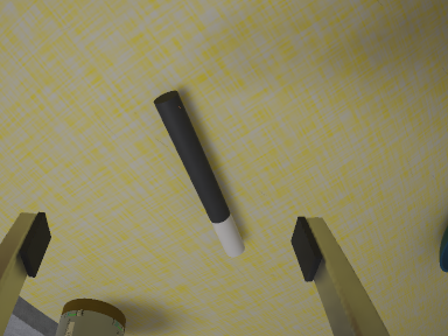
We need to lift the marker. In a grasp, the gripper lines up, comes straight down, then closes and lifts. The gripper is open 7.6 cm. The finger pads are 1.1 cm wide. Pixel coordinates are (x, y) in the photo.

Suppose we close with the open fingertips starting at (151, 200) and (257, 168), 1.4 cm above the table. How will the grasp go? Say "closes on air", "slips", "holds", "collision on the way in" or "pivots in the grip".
slips
